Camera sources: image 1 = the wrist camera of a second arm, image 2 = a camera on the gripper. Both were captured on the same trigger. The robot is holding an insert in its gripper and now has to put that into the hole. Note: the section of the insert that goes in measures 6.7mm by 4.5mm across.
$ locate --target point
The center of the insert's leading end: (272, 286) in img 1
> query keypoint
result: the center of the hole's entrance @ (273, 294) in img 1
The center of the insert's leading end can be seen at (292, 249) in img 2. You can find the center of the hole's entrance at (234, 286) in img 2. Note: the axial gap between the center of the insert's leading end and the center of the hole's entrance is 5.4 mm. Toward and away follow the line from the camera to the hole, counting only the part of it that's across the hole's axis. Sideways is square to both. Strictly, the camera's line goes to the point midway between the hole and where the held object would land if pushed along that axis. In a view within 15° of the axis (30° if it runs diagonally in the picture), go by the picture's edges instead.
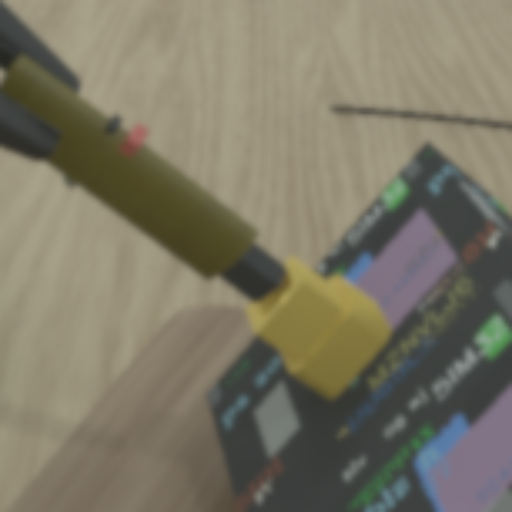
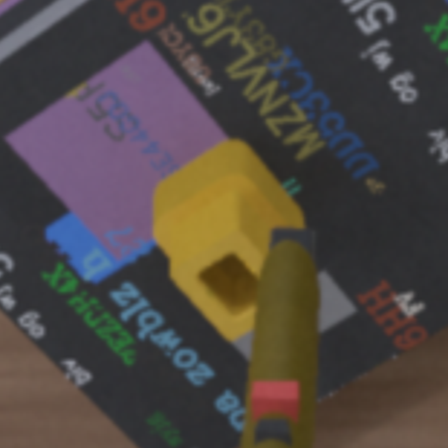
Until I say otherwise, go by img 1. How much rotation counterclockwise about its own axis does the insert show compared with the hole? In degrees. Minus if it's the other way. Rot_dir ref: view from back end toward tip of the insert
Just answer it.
-34
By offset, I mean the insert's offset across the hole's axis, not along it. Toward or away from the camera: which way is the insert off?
Toward the camera
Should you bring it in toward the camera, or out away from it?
Out away from it
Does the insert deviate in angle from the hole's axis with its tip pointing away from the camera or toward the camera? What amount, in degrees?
toward, 8 degrees
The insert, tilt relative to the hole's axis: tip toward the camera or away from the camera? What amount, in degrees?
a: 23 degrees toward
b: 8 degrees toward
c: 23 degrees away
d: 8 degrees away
b
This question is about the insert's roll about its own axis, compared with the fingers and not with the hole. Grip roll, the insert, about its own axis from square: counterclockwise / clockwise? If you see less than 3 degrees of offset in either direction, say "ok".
ok
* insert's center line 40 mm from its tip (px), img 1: (62, 130)
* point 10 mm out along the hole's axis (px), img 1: (226, 261)
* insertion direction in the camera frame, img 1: [0.78, 0.43, 0.46]
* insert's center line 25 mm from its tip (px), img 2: (280, 412)
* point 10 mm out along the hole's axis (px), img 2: (237, 339)
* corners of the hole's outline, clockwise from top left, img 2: (195, 276), (234, 252), (272, 297), (234, 320)
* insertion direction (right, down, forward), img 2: [-0.04, -0.50, 0.86]
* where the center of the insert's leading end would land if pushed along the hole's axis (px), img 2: (288, 223)
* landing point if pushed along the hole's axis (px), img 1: (298, 305)
